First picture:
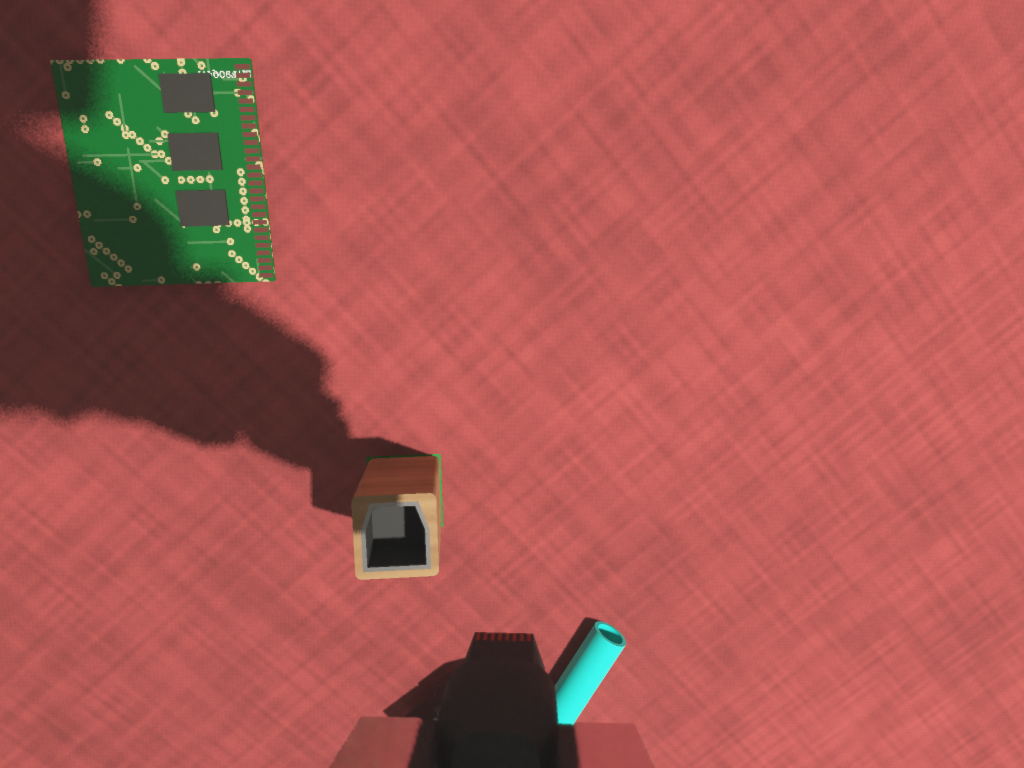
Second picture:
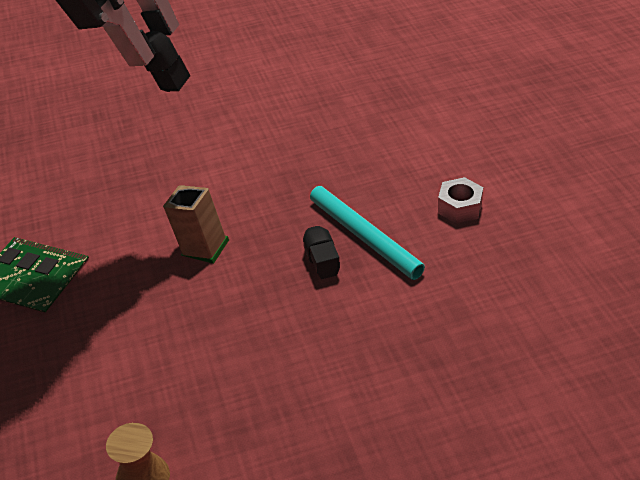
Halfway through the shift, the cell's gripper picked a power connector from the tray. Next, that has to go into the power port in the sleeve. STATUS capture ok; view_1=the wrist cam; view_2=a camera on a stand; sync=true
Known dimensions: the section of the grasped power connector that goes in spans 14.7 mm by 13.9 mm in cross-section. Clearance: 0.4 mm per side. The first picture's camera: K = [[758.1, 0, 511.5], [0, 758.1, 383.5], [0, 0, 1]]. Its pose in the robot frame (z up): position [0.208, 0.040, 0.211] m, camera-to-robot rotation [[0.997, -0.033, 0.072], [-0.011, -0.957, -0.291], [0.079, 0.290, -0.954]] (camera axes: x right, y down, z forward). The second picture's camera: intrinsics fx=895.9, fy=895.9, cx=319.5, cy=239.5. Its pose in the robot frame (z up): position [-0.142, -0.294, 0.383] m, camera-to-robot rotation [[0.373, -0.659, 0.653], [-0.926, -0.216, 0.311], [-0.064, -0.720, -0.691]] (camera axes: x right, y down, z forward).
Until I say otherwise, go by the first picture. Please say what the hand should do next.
Tilt the power connector's tail end 6° right and 7° to the far side, pivoting on its tip. Twist it 2° counterclockwise, as seen from its tail end. Move the power connector 22.7 mm left and 0.6 mm to the near side. Then push it straight in.
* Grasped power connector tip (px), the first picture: x=503, y=675
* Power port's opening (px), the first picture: x=395, y=536
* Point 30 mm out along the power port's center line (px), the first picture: x=384, y=585
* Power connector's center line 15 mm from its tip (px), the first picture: x=500, y=717
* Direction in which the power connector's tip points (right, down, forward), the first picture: [0.02, -0.03, 1.00]
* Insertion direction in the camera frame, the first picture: [-0.08, -0.15, 0.99]
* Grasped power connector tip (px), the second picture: x=174, y=84
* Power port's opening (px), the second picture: x=185, y=197
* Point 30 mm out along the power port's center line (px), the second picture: x=170, y=156
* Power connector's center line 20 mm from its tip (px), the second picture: x=158, y=55
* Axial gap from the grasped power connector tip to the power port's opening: 64.1 mm
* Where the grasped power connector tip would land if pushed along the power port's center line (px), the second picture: x=206, y=174
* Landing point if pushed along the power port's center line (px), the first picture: x=486, y=541
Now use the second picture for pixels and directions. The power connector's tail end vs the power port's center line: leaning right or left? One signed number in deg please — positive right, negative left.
-9
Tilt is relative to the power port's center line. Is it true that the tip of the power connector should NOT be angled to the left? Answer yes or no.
no
